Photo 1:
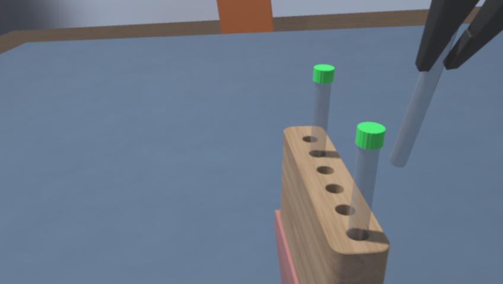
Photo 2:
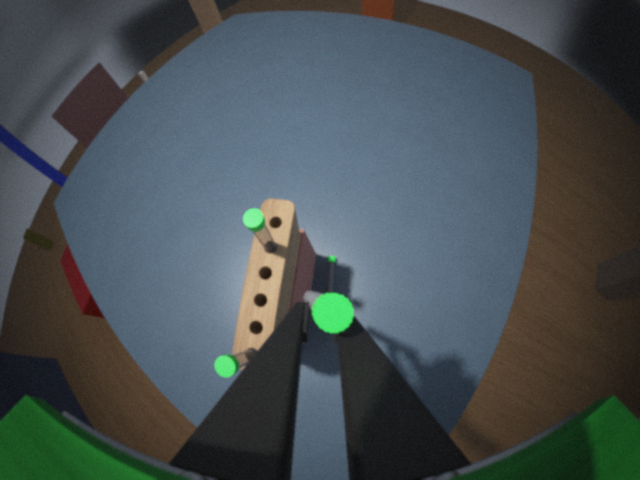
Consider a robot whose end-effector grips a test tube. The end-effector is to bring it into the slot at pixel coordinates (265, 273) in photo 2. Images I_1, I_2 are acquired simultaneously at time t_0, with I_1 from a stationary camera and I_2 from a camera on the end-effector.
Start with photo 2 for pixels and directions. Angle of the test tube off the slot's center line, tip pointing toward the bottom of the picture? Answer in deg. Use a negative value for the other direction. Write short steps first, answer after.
Tip at x=310, y=297
50 mm back along its center line: x=317, y=302
If it were straight, that would be at x=306, y=287
The difference has a component of 14.9 px toward the bottom of the picture
At about 2.05 px/mm, that's 14.9 / 2.05 = 7.3 mm
Its back end leans asin(7.3 / 50) = 8° that way, so its tip points toward the top of the picture
=> -8
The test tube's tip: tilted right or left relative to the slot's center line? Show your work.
Tip at x=310, y=297
50 mm back along its center line: x=317, y=302
If it were straight, that would be at x=306, y=287
The difference has a component of 10.7 px right
At about 2.08 px/mm, that's 10.7 / 2.08 = 5.1 mm
Its back end leans asin(5.1 / 50) = 6° that way, so its tip points left
=> Left
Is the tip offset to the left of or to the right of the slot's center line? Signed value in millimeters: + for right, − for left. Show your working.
Tip at x=310, y=297, slot at x=265, y=273
Gap along the axis ≈ 10.1 mm
Pushed straight in, it lands at x=310, y=298
Its miss has a component of 46.1 px right
Scale that way ≈ 1.36 px/mm
Offset = 46.1 / 1.36 = 33.9 mm
=> 33.9
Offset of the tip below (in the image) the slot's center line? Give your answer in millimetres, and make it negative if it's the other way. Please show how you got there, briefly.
Tip at x=310, y=297, slot at x=265, y=273
Gap along the axis ≈ 10.1 mm
Pushed straight in, it lands at x=310, y=298
Its miss has a component of 25.0 px toward the bottom of the picture
Scale that way ≈ 1.35 px/mm
Offset = 25.0 / 1.35 = 18.5 mm
=> 18.5
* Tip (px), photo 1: x=397, y=163
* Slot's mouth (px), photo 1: x=325, y=169
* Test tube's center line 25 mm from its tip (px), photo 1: x=411, y=124
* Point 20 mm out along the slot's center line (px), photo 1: x=328, y=138
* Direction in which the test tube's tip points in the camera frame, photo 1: [-0.15, 0.83, 0.54]
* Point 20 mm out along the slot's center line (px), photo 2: x=259, y=267
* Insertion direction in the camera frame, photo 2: [0.00, 0.32, 0.95]
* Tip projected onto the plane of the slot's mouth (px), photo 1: x=394, y=178
